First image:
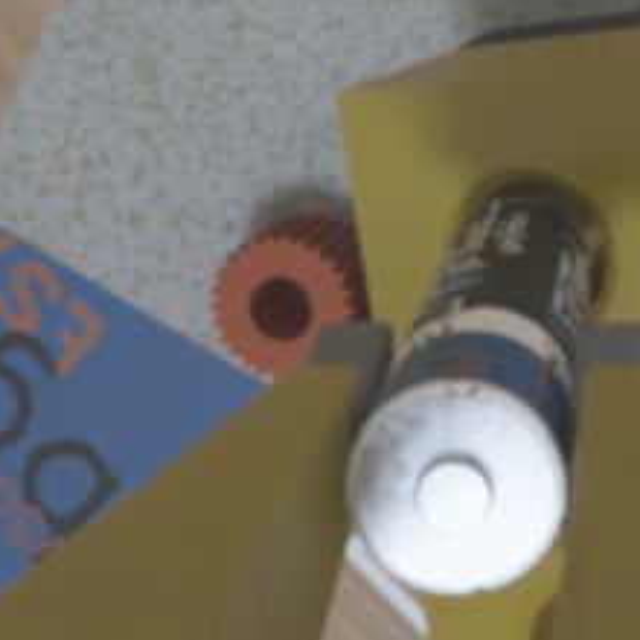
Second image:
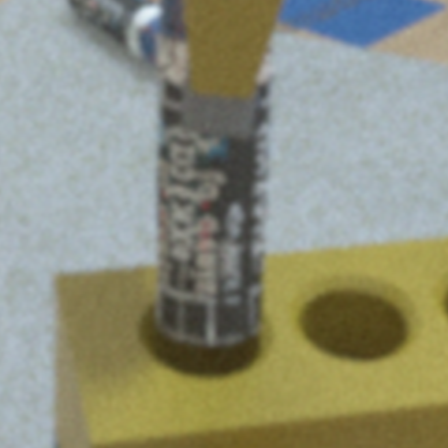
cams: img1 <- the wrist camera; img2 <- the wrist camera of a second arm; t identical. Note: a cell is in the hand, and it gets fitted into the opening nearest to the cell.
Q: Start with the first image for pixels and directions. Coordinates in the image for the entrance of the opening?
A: (529, 259)

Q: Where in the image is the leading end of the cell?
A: (519, 268)

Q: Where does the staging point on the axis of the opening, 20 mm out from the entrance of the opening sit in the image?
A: (465, 309)

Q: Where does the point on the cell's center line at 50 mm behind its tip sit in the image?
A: (475, 422)

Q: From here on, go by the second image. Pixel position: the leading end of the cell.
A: (209, 322)

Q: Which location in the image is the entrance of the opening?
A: (205, 332)

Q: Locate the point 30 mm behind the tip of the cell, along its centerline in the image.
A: (213, 156)

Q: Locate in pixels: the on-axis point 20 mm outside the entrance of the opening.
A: (212, 242)

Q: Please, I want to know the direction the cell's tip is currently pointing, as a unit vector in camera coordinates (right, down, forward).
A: [-0.02, 0.91, 0.42]

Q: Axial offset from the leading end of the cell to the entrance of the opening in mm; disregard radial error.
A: 2.6 mm

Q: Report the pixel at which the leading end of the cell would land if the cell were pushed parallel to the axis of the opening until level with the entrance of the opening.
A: (208, 333)

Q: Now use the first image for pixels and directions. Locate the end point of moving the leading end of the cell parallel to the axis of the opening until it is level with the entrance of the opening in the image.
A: (526, 262)

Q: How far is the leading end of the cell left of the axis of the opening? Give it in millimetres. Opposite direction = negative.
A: 0.3

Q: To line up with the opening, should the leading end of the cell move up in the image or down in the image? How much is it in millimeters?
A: up, 0.4 mm

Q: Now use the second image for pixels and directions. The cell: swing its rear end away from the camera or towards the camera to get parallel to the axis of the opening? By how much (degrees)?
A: towards, 16.9 deg
